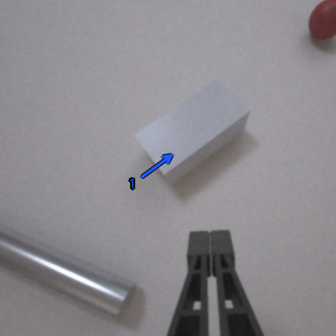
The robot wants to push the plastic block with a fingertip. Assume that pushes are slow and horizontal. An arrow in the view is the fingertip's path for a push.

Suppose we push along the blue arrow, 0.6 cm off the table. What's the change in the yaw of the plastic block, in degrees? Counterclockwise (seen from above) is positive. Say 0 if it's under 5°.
0
